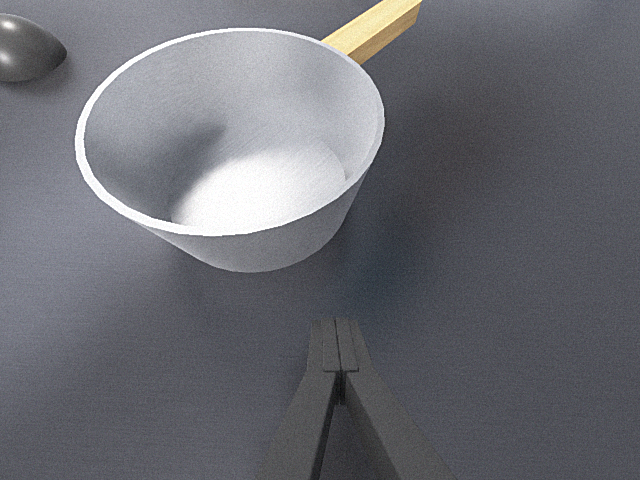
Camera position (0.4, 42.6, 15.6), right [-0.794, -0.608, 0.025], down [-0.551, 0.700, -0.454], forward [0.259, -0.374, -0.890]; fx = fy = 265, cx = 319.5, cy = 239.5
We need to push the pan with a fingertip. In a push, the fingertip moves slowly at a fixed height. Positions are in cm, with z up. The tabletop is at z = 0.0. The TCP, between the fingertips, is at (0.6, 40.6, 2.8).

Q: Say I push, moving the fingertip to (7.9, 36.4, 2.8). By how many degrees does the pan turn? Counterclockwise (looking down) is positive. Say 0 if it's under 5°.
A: 0
